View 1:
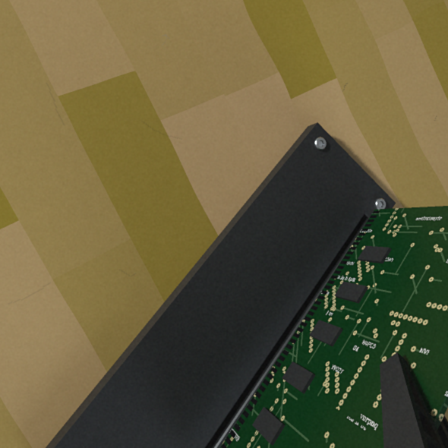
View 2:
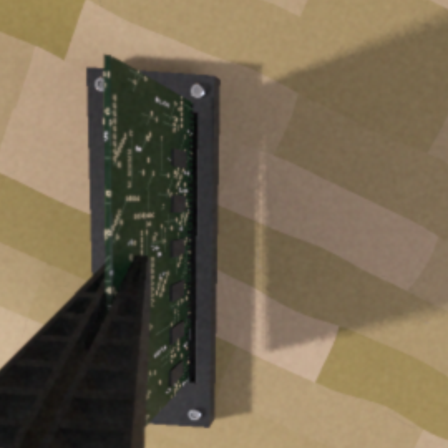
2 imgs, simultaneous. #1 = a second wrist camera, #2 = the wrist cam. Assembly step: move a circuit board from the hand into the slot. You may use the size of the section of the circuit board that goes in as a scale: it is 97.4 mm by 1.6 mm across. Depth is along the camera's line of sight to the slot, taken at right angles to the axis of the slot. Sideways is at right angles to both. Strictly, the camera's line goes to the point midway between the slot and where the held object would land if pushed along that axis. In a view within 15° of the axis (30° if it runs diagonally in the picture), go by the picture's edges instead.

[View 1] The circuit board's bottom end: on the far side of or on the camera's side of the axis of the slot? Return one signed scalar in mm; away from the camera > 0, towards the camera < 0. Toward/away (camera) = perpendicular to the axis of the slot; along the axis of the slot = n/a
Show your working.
View 1: leading end at (300, 327), slot at (288, 332)
View 2: leading end at (188, 246), slot at (193, 253)
Let g be the gap along the axis, d the offset away from view 1's camera, and s the offset downward in view 1
s ≈ -2.8 mm
In view 1 it looks 2.6 mm out along the axis: 0.47 g + 0.88 d + 0.02 s = 2.6
In view 2 it looks 0.4 mm out along the axis: 0.33 g - 0.91 d + 0.24 s = 0.4
Solving: g = 4.7 mm, d = 0.5 mm
=> 0.5
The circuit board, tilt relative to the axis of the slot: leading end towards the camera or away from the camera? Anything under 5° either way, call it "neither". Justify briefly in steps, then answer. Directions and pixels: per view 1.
Leading end at (300, 327)
50 mm back along its center line: (407, 374)
If it were straight, that would be at (402, 378)
The difference has a component of 3.7 px away from the camera
At about 3.74 px/mm, that's 3.7 / 3.74 = 1.0 mm
Its back end leans asin(1.0 / 50) = 1° that way, so its leading end points towards the camera
=> neither
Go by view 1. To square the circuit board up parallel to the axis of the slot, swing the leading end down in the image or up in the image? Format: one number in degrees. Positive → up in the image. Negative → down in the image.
2
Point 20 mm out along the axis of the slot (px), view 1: (318, 348)
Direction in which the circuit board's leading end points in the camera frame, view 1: [-0.44, 0.13, 0.89]
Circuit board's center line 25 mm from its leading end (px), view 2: (163, 254)
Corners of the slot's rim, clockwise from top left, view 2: (190, 116), (197, 117), (195, 378), (188, 377)
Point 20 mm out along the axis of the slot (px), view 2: (173, 261)
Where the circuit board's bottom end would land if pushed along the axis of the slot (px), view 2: (192, 245)
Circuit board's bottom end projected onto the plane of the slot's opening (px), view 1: (293, 324)
